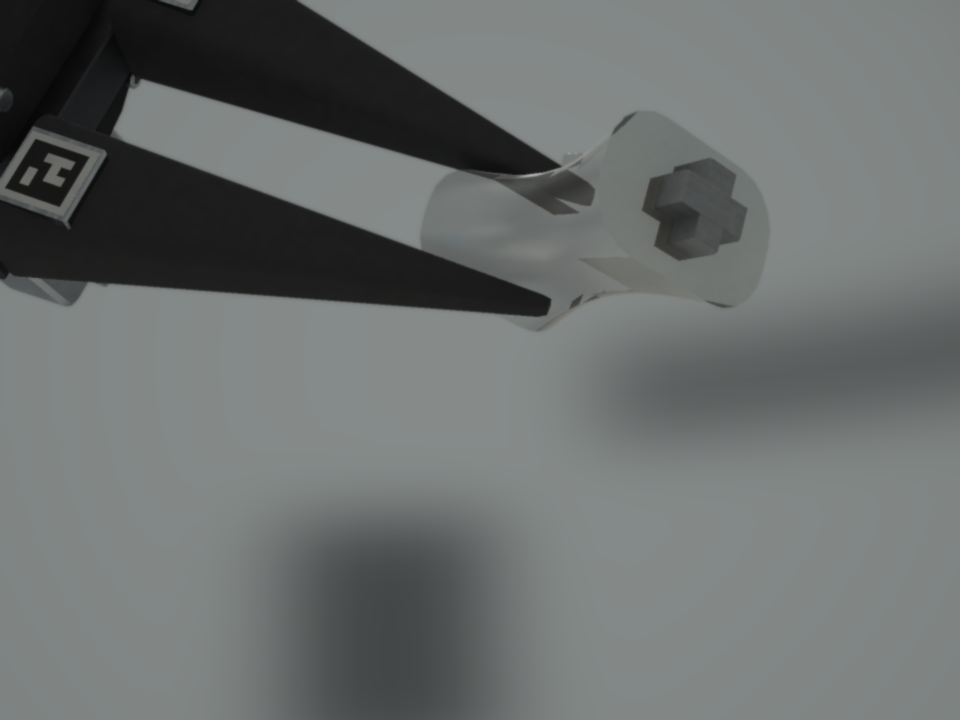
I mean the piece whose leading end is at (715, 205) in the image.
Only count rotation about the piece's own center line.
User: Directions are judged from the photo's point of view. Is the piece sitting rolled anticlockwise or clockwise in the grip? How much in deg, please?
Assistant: Anticlockwise, 9 deg
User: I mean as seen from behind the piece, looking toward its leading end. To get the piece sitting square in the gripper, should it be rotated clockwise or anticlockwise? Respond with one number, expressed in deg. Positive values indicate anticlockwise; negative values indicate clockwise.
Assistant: +9
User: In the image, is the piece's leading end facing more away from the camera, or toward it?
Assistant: Toward
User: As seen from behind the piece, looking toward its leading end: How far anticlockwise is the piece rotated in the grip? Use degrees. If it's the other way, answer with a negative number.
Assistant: -9
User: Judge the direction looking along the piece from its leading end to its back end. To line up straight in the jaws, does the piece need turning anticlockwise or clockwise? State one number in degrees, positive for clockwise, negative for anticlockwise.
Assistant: +9
